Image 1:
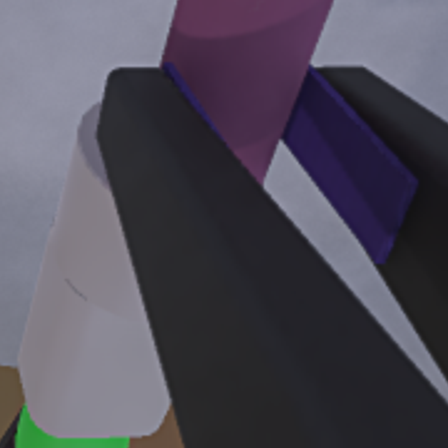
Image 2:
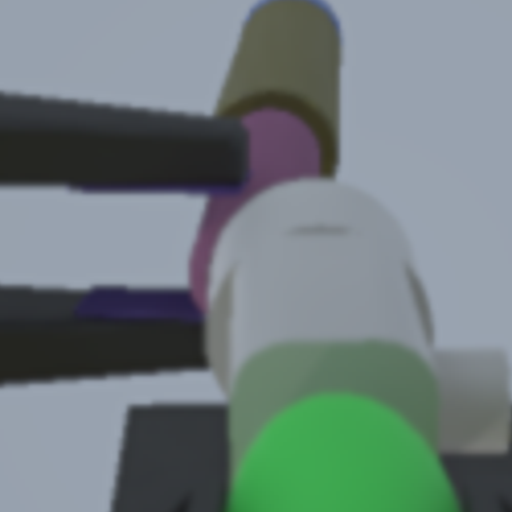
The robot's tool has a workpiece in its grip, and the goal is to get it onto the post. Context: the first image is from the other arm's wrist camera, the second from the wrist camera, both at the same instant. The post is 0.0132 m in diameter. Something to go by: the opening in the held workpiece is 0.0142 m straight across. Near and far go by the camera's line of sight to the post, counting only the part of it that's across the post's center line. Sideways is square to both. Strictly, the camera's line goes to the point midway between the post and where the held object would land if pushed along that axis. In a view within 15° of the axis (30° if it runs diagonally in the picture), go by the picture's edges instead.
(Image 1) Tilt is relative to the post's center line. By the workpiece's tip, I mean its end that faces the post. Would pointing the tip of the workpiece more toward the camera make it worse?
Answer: Yes
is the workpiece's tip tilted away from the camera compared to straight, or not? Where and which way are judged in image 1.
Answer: no
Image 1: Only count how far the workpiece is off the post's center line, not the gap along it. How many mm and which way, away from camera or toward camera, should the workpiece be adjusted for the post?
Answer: 5.8 mm toward the camera.
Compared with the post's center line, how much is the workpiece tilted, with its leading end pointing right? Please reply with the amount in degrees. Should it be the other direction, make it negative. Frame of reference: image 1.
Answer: 1
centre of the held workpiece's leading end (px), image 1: [169, 149]
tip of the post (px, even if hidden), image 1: [191, 186]
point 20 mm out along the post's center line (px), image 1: [152, 303]
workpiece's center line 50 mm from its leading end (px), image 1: [88, 385]
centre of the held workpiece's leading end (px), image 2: [313, 279]
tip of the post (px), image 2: [249, 278]
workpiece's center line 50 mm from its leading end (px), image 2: [334, 464]
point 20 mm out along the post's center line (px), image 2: [238, 338]
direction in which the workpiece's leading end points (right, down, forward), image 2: [-0.05, -0.30, 0.95]
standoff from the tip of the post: 0.7 mm
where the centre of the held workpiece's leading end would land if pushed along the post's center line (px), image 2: [313, 278]
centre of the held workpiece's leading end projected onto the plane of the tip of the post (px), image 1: [170, 145]
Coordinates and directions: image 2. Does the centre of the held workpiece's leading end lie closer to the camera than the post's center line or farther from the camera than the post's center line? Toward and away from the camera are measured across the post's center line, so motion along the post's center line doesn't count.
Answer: closer
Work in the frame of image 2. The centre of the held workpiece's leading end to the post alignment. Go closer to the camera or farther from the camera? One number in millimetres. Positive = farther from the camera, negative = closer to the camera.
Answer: 0.8
